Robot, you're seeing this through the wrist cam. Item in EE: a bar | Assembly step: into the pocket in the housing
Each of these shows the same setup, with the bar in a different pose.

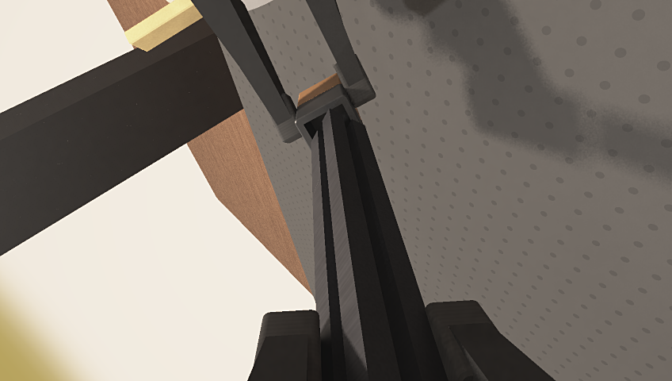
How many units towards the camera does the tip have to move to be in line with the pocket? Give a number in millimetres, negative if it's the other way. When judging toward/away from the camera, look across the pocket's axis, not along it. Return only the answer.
-0.6
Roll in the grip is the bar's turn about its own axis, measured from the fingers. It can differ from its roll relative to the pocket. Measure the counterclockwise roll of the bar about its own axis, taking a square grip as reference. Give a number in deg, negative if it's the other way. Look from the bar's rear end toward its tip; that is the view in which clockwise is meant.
-28
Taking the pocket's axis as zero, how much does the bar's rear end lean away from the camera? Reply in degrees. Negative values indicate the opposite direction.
6
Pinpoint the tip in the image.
x=337, y=133
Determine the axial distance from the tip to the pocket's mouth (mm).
3.9 mm

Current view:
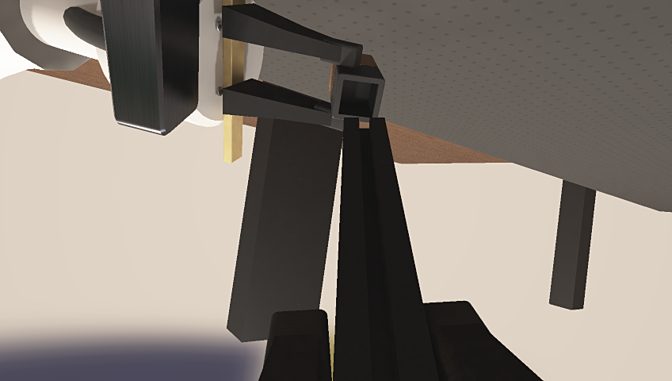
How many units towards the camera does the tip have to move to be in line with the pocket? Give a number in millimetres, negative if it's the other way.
-0.9
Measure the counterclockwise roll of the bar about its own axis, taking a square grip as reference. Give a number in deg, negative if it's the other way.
0
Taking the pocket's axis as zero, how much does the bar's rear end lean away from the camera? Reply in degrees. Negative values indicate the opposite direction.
-2
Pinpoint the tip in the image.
x=363, y=136
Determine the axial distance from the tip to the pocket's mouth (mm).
43.2 mm

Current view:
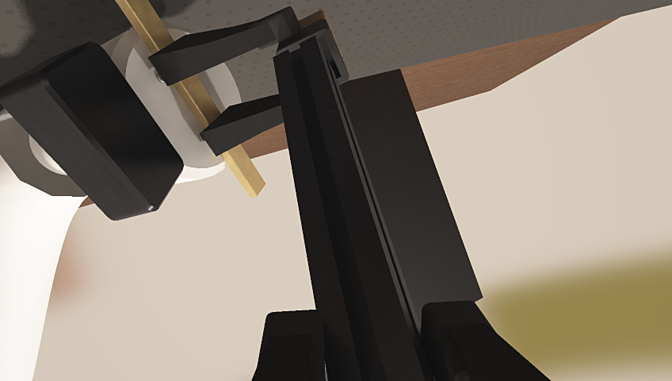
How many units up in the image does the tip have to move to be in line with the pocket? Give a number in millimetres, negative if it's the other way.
-6.9
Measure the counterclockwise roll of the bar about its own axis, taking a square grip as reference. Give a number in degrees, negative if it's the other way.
24
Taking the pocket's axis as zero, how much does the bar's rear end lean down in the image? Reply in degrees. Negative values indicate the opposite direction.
18
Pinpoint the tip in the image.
x=304, y=64
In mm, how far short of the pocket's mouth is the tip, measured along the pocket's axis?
Hard to tell when looking along the axis: roughly 21 to 38 mm. A side view would settle it.
